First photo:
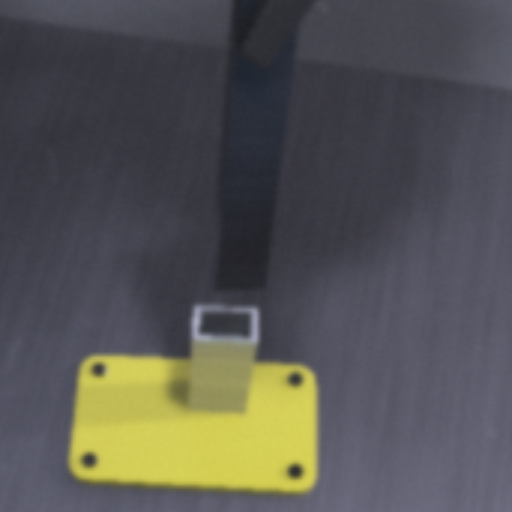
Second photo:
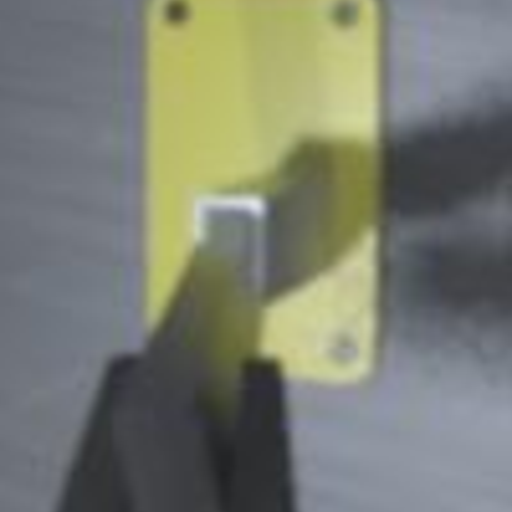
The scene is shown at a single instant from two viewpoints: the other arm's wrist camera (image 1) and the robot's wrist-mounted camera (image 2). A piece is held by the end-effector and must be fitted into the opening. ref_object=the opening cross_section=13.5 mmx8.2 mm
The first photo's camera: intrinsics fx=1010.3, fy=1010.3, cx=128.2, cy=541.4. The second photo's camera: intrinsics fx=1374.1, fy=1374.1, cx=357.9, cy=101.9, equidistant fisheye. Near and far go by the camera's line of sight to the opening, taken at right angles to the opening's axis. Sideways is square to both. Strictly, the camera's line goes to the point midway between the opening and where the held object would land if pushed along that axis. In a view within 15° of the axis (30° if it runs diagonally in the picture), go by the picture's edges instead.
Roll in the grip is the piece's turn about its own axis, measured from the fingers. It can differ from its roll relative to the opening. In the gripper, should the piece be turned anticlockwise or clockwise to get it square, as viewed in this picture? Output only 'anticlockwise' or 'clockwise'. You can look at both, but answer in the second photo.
clockwise

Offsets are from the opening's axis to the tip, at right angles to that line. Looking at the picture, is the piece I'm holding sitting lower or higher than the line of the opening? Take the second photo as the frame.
lower

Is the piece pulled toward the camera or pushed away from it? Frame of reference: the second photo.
pulled

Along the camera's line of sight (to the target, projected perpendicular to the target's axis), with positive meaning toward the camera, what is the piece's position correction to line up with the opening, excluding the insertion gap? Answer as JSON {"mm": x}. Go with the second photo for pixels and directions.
{"mm": -3.1}

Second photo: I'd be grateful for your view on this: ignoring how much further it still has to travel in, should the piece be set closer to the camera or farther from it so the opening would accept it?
farther

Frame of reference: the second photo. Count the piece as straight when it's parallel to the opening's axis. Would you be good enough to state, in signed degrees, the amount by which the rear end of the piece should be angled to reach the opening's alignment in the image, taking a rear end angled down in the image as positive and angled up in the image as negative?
-9°

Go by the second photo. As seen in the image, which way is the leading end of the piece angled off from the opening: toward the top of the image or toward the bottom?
top

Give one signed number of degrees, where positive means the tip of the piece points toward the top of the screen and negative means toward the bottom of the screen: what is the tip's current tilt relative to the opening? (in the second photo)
9

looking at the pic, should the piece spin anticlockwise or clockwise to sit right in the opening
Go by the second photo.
clockwise

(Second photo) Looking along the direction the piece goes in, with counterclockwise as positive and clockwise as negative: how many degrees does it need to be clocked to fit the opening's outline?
-11°

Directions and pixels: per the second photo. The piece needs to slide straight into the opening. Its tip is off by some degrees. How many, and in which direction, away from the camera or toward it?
17 degrees, away from the camera.

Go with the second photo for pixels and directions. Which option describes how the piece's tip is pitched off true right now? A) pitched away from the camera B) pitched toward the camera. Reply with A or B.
A
